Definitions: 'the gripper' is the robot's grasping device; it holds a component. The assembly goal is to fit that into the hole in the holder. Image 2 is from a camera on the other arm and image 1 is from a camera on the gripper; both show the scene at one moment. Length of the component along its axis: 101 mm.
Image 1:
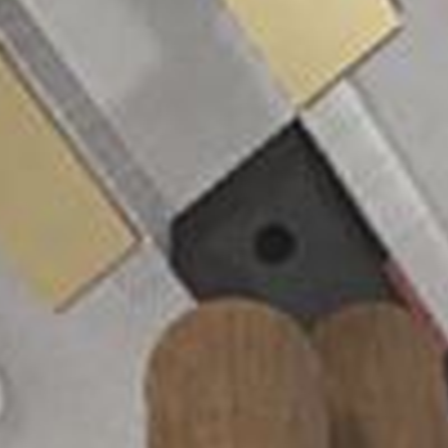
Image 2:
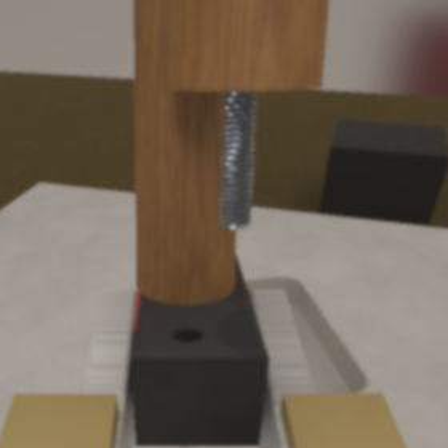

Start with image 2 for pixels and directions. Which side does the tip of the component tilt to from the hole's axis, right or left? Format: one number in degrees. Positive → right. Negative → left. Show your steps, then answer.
Tip at (235, 225)
20 mm back along its center line: (239, 100)
If it were straight, that would be at (243, 100)
The difference has a component of 3.1 px left
At about 6.15 px/mm, that's 3.1 / 6.15 = 0.5 mm
Its tail end leans asin(0.5 / 20) = 1° that way, so its tip points right
Final answer: 1
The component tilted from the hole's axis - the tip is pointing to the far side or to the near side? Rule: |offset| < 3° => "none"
none
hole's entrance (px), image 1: (274, 245)
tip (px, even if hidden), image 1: (229, 328)
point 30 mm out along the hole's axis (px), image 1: (280, 319)
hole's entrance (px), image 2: (187, 334)
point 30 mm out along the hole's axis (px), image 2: (189, 184)
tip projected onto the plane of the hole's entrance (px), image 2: (228, 337)
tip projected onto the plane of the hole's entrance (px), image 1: (228, 271)
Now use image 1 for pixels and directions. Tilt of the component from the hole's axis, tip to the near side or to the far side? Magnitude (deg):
far side, 1°
